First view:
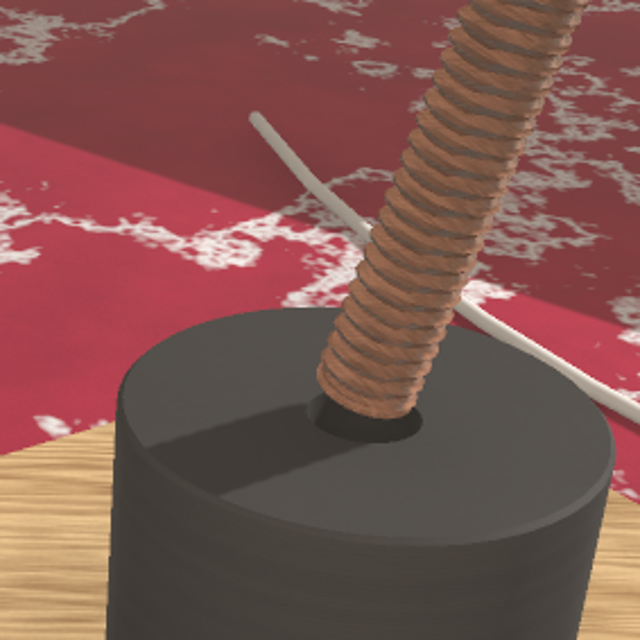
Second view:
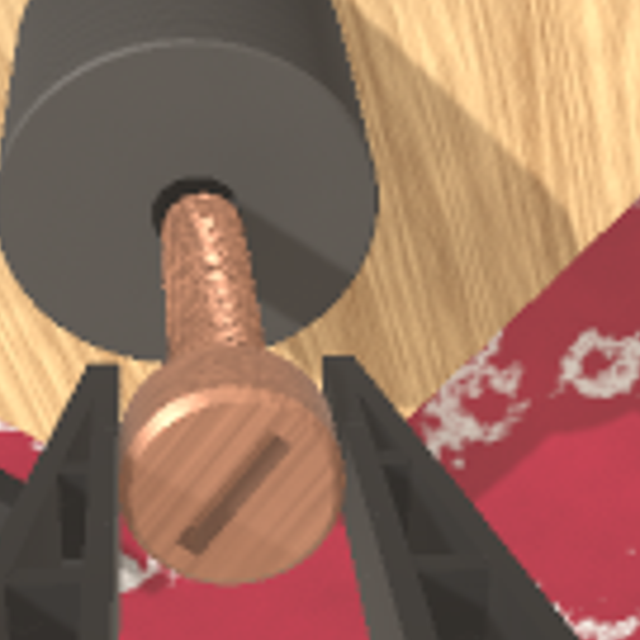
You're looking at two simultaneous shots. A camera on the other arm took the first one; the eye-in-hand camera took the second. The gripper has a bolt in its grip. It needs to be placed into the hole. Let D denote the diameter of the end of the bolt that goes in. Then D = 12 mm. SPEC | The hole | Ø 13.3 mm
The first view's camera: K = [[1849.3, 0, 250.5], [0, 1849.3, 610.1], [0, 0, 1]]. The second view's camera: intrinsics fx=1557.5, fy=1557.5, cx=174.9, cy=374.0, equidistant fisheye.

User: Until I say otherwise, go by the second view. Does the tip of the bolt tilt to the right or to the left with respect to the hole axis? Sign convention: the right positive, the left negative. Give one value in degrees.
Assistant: -1
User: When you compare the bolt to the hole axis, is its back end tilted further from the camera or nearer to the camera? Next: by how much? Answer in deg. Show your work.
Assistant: If it were straight, the bolt would be seen about 33° from end-on
It's seen about 20° from end-on
Its back end leans 33 - 20 = 13° nearer to the camera, so its tip points further from the camera
Answer: nearer, 13°
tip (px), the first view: [363, 391]
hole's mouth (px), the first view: [364, 415]
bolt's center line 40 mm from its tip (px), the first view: [501, 59]
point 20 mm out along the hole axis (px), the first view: [386, 249]
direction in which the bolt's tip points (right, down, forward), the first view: [-0.31, 0.76, 0.57]
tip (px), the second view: [202, 229]
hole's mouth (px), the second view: [196, 215]
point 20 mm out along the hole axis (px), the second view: [200, 294]
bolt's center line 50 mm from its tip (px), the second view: [219, 374]
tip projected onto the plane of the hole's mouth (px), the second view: [201, 217]
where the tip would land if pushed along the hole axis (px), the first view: [360, 417]
